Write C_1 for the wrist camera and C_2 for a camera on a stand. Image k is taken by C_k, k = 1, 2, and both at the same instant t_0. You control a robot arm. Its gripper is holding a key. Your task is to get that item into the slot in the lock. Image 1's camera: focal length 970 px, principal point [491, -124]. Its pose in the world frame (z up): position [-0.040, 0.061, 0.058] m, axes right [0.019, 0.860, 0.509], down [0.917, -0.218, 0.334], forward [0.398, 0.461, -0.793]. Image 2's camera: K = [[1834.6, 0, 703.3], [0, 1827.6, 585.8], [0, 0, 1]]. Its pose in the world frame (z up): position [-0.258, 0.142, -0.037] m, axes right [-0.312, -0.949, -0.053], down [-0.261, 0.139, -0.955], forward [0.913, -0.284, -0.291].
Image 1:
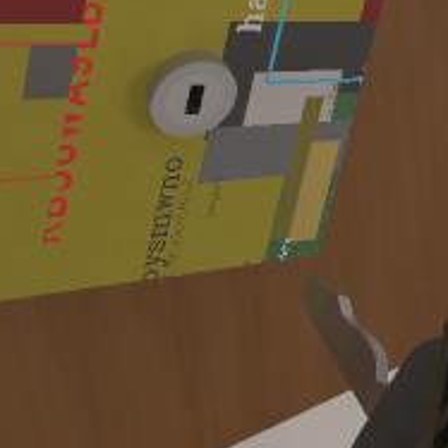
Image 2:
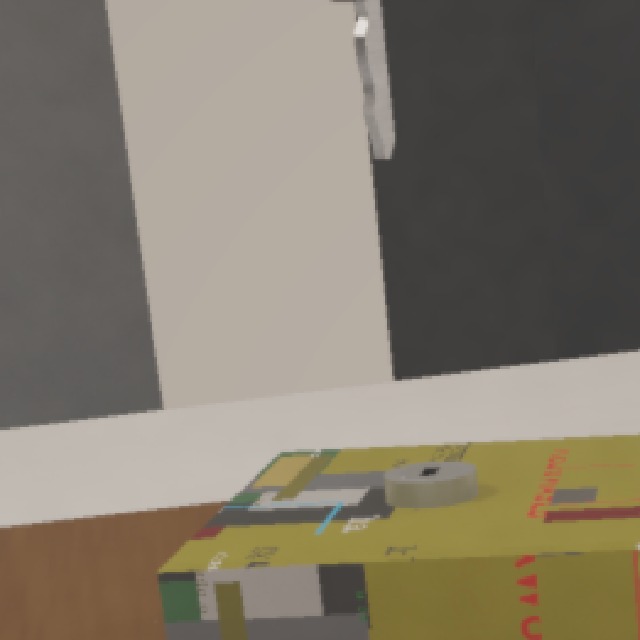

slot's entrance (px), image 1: [194, 99]
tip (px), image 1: [312, 278]
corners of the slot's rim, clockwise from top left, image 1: [190, 84], [205, 84], [199, 113], [184, 114]
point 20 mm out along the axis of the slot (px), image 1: [223, 154]
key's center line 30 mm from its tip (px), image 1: [397, 419]
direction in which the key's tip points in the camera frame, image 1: [-0.52, -0.28, 0.80]
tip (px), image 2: [382, 158]
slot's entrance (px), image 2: [430, 471]
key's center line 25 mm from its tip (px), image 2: [366, 12]
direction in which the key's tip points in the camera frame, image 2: [0.05, 0.94, 0.34]
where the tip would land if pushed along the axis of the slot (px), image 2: [414, 474]
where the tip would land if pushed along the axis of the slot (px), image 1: [209, 90]
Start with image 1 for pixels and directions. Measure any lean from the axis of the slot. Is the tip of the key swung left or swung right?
It's swung left.
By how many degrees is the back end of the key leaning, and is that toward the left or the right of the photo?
2°, toward the right.
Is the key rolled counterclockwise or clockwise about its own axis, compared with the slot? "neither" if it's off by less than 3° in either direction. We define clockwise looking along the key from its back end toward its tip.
clockwise
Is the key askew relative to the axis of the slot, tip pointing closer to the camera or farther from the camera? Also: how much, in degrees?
farther, 3°
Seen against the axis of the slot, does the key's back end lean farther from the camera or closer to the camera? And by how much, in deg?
closer, 3°
